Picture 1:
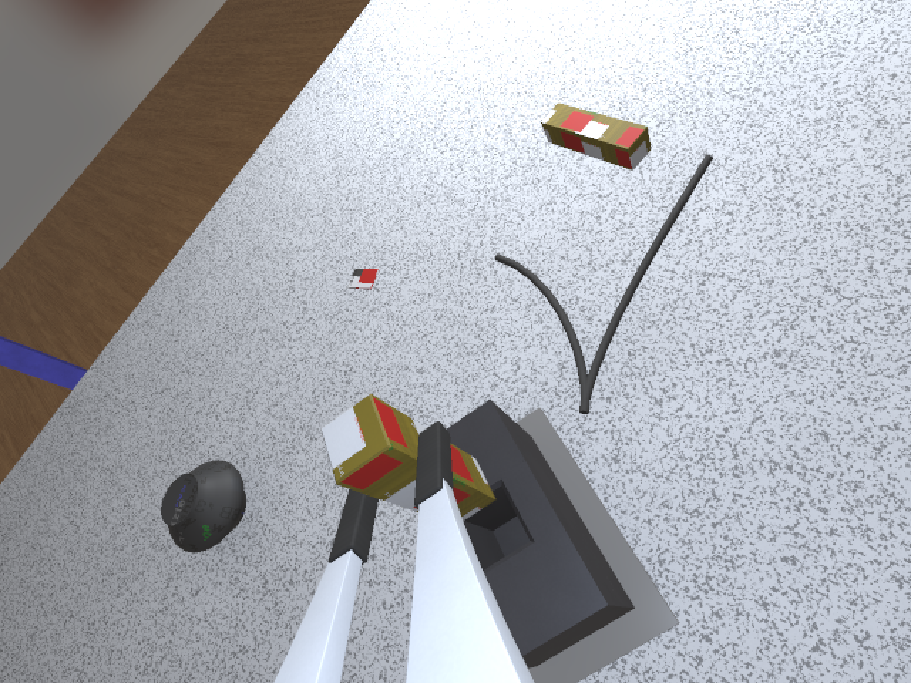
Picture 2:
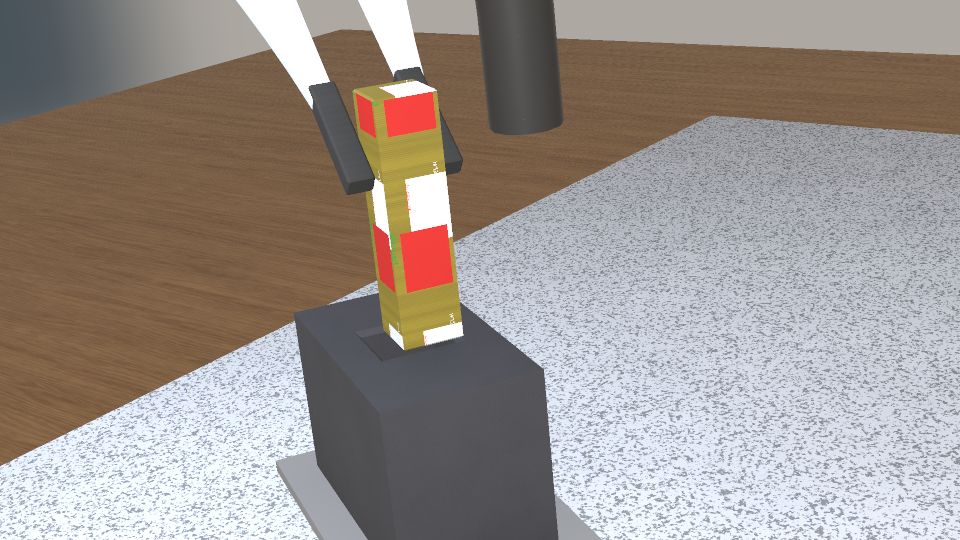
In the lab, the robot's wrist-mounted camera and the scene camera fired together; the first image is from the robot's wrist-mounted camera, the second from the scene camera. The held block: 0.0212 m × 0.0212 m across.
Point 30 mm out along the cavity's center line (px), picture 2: [398, 256]
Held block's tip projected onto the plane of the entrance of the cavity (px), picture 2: [425, 352]
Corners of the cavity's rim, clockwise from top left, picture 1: [451, 516], [499, 484], [528, 540], [476, 573]
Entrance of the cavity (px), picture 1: [488, 527]
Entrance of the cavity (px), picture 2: [408, 336]
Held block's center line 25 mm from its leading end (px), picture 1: [441, 479]
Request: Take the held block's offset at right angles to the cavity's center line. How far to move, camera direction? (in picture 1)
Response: 13 mm toward the camera.
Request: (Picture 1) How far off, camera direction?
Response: 13 mm too far from the camera.
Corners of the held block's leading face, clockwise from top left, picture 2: [386, 331], [439, 318], [460, 337], [405, 350]
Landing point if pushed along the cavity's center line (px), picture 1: [472, 494]
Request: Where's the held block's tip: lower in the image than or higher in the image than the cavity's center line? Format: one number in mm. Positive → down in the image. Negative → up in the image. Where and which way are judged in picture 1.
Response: -10
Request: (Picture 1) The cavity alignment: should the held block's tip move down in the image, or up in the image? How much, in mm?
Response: Down, 10 mm
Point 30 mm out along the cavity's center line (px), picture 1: [458, 516]
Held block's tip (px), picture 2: [423, 334]
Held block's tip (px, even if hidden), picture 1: [466, 491]
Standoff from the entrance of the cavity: 7 mm
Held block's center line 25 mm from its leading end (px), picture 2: [414, 265]
